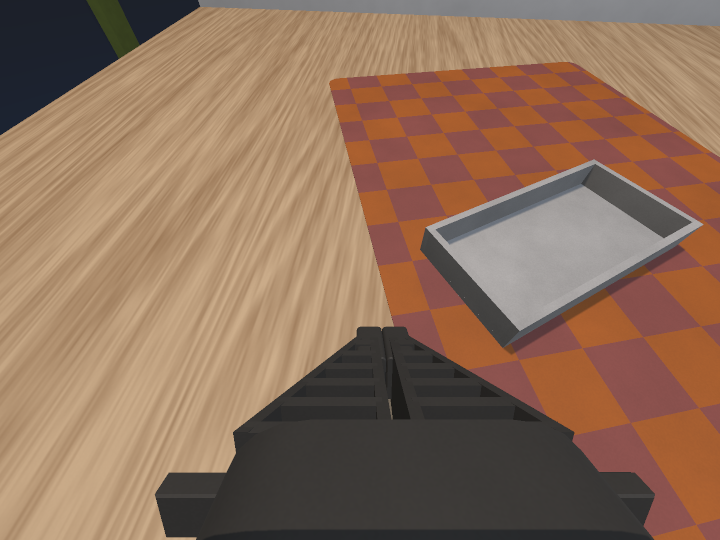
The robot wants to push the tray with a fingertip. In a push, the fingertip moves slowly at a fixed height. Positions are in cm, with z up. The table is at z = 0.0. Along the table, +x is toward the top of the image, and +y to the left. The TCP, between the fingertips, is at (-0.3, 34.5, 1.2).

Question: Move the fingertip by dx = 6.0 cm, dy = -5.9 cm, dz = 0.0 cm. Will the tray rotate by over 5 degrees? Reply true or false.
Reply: true

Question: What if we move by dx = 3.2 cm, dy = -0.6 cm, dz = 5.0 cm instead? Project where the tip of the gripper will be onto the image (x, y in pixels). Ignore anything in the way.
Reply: (400, 215)

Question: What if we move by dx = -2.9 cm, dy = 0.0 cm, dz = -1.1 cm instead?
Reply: (382, 419)

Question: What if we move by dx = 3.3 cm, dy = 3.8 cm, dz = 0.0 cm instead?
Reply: (306, 284)

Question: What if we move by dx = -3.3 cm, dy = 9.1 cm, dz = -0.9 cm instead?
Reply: (165, 429)
